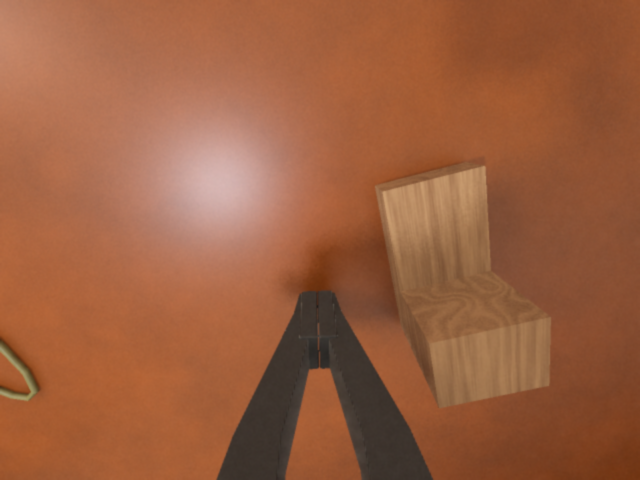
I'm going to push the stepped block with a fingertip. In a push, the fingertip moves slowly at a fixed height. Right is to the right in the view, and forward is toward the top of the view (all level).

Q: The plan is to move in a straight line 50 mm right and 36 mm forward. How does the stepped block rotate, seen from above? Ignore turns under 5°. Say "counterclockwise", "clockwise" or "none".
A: clockwise

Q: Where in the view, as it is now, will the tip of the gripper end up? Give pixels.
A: [424, 237]
